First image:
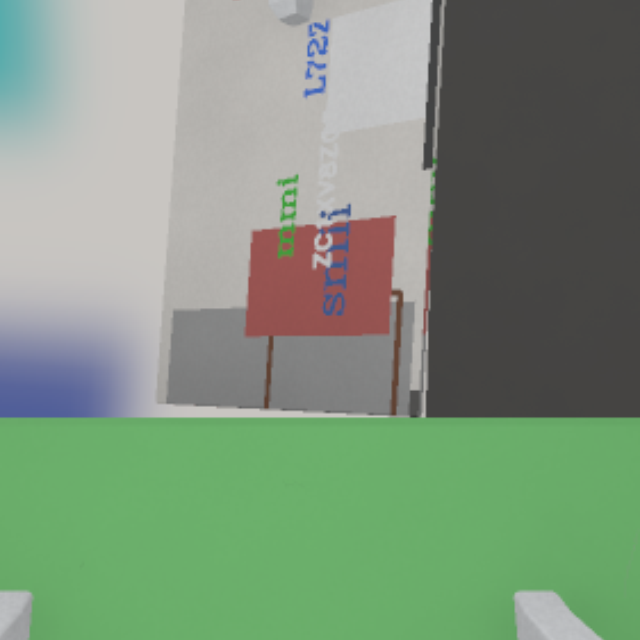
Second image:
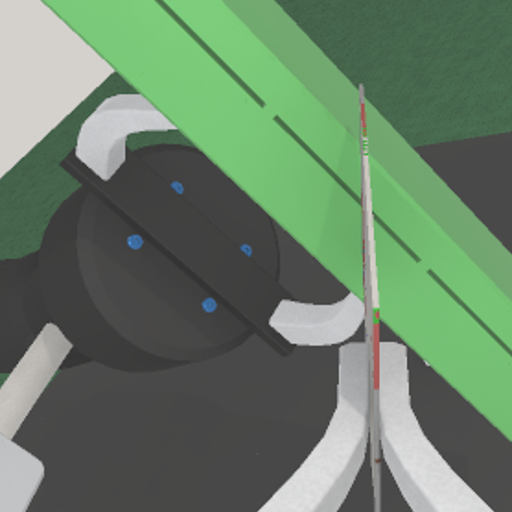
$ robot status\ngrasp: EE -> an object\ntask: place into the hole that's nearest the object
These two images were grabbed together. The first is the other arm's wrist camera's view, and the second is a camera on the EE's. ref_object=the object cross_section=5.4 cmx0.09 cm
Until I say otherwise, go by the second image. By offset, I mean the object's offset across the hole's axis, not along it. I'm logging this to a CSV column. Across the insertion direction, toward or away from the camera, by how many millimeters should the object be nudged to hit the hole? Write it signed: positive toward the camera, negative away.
-3

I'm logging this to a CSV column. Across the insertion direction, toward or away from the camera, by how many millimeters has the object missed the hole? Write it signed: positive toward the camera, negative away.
3

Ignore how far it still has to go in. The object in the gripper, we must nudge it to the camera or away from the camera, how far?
Away from the camera, 3 mm.

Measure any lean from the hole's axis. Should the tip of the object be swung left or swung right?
It should be swung right.

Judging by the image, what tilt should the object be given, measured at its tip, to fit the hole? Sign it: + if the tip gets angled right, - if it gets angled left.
2°

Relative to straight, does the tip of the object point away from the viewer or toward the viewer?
toward

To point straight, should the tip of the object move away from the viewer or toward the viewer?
away

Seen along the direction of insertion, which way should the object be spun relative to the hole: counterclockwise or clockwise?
It should be spun counterclockwise.

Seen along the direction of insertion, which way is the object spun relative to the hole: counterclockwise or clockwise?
It's spun clockwise.

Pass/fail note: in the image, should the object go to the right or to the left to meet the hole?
To the left

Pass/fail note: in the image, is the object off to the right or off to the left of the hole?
Off to the right

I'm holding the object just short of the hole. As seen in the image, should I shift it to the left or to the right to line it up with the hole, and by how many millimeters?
To the left, 3 mm
